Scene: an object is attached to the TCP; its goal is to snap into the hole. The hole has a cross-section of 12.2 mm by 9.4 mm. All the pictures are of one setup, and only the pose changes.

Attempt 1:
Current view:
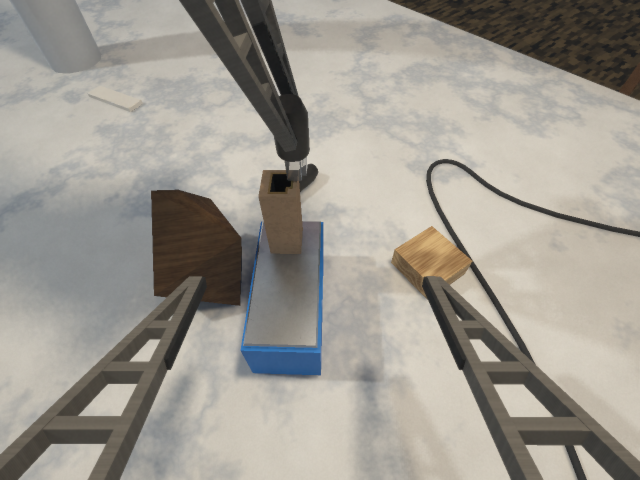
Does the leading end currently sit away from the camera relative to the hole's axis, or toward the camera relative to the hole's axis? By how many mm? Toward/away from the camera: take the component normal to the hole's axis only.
Away, 5.5 mm
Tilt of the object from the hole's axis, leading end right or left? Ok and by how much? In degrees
Right, 1°
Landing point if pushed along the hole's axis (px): (295, 172)

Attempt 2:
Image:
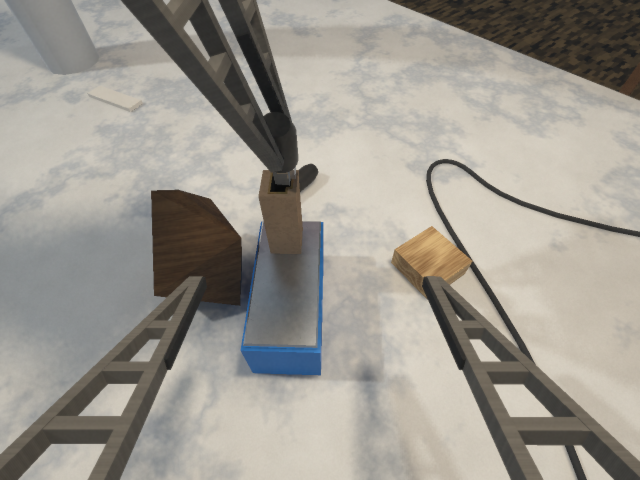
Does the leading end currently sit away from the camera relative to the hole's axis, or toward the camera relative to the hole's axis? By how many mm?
Away, 1.4 mm
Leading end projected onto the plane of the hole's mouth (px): (284, 180)

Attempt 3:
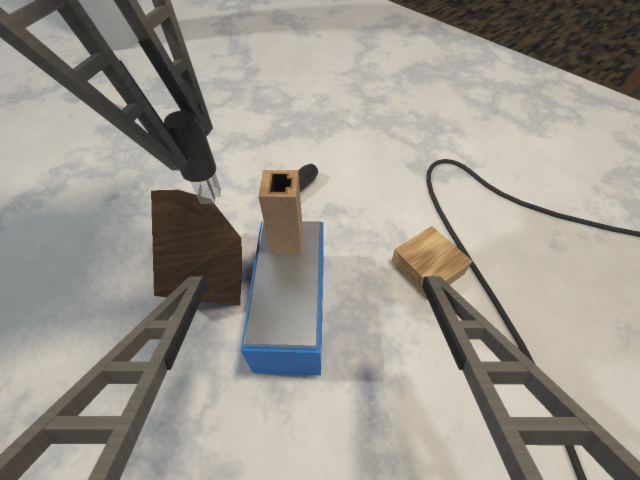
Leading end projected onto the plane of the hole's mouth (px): (208, 194)

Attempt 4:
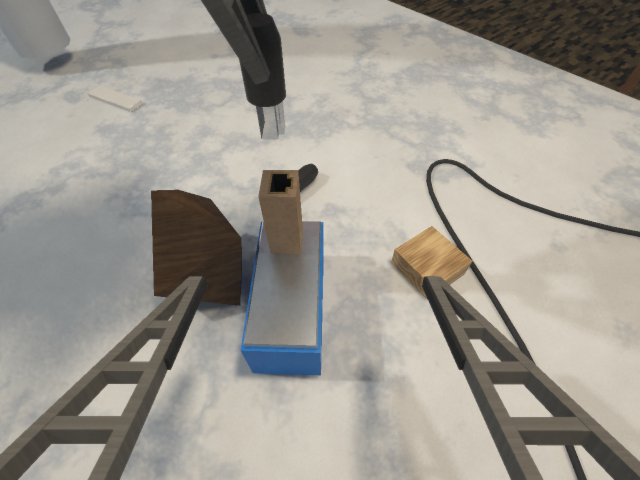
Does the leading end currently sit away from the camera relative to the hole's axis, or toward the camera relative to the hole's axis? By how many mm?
0.0 mm
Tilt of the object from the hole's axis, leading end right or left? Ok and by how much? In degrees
0°
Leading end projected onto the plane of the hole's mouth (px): (278, 182)

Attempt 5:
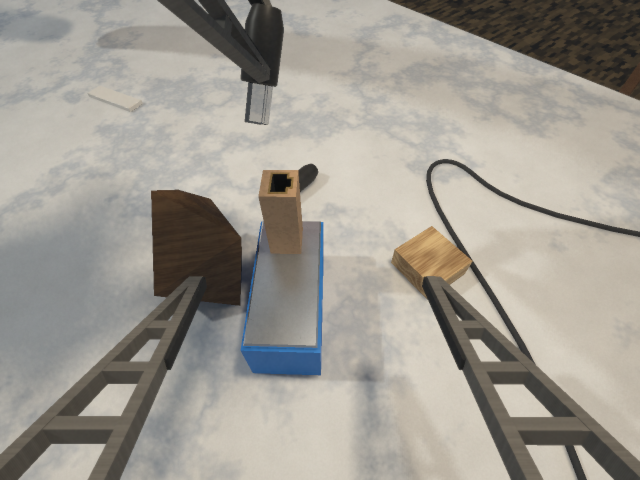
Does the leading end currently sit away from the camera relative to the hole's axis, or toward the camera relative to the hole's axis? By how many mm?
Away, 6.7 mm
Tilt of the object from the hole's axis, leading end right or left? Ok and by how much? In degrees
Left, 16°
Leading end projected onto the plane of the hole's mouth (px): (264, 175)
